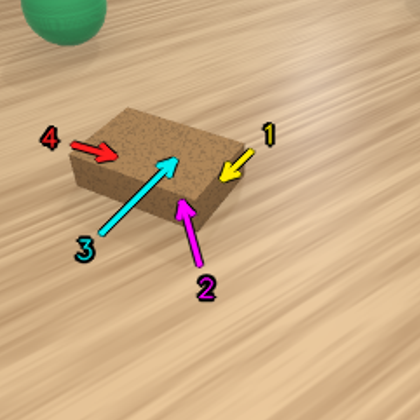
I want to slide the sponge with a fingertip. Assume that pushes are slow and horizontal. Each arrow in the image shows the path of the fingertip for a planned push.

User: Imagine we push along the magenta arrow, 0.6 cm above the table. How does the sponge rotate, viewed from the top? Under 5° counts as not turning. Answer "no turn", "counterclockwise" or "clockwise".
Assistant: counterclockwise
